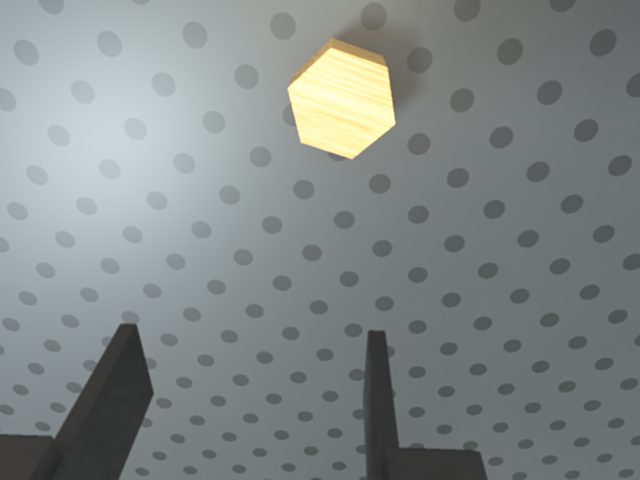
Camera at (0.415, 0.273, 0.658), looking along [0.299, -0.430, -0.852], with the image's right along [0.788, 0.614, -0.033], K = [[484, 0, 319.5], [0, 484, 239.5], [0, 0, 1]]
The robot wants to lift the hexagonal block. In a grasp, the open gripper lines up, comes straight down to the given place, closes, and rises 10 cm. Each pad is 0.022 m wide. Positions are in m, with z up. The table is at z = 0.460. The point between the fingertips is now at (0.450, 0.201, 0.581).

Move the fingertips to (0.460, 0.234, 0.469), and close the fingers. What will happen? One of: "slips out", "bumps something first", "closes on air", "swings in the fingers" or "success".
bumps something first

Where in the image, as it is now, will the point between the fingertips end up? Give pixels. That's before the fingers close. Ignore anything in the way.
(364, 117)

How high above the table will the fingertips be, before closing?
0.009 m
